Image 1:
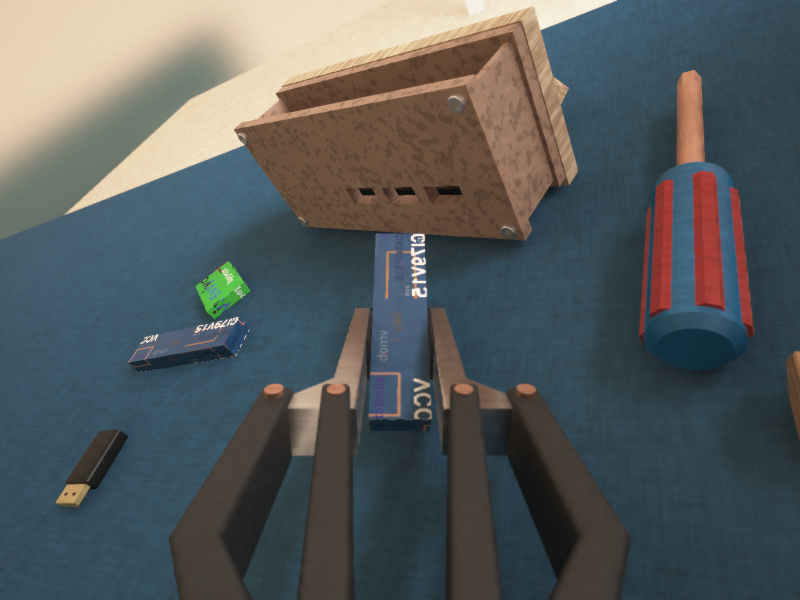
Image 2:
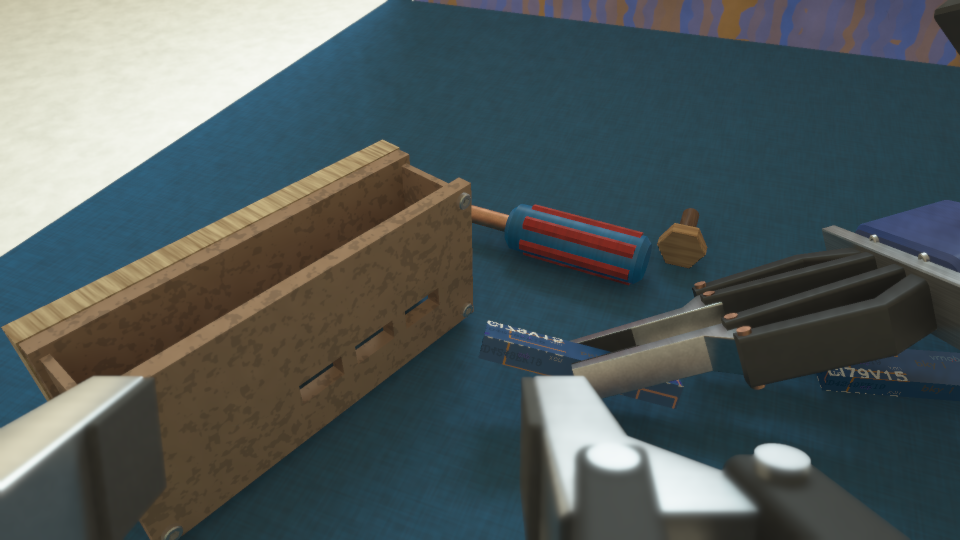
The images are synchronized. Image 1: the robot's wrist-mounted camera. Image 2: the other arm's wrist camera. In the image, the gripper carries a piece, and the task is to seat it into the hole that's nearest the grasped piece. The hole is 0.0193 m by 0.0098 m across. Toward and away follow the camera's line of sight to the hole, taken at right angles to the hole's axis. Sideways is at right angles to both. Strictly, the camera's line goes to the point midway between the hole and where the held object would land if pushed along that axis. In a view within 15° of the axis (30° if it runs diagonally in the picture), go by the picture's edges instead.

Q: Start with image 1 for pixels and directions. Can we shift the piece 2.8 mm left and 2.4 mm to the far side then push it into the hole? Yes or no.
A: No. That move goes the wrong way. Tilt the piece's rear end 27 degrees left and 19 degrees to the far side, pivoting on its tip. Turn it 29 degrees counterclockwise, as seen from its rear end. Shift the piece 2.8 mm right and 2.4 mm to the far side. Then push it straight in.
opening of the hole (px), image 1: [444, 195]
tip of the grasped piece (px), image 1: [400, 241]
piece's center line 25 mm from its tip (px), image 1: [400, 292]
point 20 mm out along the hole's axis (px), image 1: [420, 226]
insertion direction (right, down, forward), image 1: [0.54, -0.73, 0.42]
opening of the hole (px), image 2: [422, 308]
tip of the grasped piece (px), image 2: [483, 338]
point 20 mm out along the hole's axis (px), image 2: [458, 330]
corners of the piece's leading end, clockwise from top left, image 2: [487, 320], [484, 335], [478, 358], [482, 341]
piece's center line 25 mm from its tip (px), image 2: [546, 354]
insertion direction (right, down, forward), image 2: [-0.75, -0.41, 0.52]
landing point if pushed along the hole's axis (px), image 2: [422, 301]
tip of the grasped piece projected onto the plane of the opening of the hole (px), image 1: [441, 188]
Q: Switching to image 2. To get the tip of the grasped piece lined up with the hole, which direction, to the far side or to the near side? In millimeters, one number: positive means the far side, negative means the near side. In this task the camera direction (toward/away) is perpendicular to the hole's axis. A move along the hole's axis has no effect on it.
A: 2.8
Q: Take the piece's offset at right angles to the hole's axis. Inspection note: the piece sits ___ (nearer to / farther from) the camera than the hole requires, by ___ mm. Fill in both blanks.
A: Nearer to, 2.8 mm
